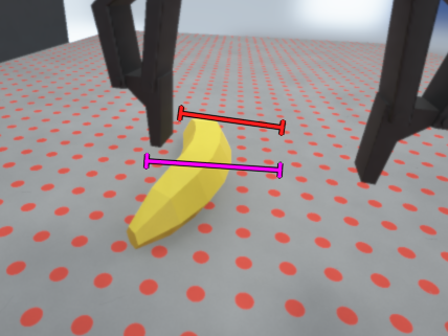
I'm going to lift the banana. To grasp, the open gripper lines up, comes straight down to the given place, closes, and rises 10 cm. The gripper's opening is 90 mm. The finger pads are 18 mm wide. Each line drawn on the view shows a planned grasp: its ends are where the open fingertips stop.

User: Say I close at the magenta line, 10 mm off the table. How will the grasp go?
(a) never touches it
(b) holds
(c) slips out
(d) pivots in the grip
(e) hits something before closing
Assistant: b
